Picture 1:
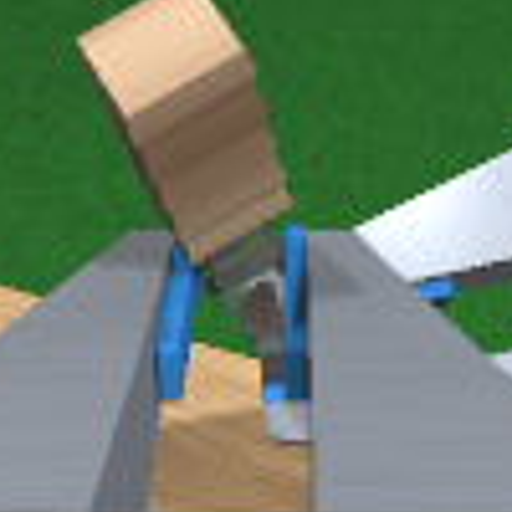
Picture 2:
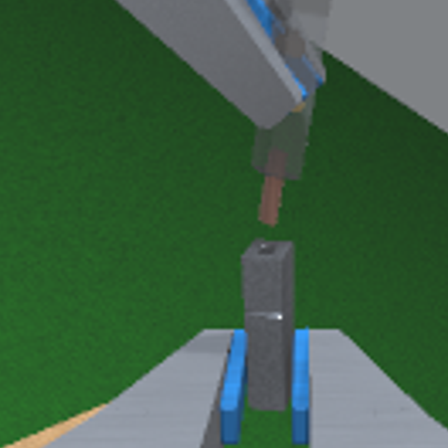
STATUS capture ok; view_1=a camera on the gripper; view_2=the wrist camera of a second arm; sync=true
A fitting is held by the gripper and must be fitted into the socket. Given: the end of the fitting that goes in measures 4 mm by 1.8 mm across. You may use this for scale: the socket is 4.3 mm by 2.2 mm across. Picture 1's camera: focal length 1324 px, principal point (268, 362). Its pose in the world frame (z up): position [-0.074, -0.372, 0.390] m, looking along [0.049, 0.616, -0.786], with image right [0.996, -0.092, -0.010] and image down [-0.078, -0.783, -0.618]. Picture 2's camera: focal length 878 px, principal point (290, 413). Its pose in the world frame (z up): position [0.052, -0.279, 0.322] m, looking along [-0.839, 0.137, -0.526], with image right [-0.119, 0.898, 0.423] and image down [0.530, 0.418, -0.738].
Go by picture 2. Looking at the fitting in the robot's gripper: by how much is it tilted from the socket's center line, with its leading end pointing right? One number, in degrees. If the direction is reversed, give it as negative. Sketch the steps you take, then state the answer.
Leading end at (267, 221)
20 mm back along its center line: (291, 71)
If it were straight, that would be at (262, 70)
The difference has a component of 29.7 px right
At about 7.68 px/mm, that's 29.7 / 7.68 = 3.9 mm
Its tail end leans asin(3.9 / 20) = 11° that way, so its leading end points left
Final answer: -11

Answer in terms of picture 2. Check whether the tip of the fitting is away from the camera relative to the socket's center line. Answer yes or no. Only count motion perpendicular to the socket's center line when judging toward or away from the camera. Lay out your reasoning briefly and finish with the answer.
Picture 2: leading end at (267, 221), socket at (267, 249)
Picture 1: leading end at (269, 328), socket at (293, 329)
Let g be the gap along the axis, d the offset away from picture 2's camera, and s the offset to the right in picture 2
s ≈ 0.1 mm
In picture 2 it looks 3.9 mm out along the axis: 0.94 g + 0.33 d = 3.9
In picture 1 it looks -2.7 mm across the axis (right is positive): -0.95 d - 0.3 s = -2.7
Solving: g = 3.2 mm, d = 2.8 mm
Final answer: yes

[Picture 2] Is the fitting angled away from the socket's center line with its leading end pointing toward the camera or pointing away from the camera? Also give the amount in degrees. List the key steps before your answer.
If it were straight, the fitting would be seen about 72° from end-on
It's seen about 78° from end-on
Its tail end leans 78 - 72 = 6° away from the camera, so its leading end points toward the camera
Final answer: toward, 6°
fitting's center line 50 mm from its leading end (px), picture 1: (175, 84)
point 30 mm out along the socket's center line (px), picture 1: (297, 257)
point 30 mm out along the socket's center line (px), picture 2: (259, 14)
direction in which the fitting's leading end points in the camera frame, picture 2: [-0.17, 0.90, 0.40]
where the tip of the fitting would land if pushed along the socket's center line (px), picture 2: (267, 243)
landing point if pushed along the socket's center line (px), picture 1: (270, 334)
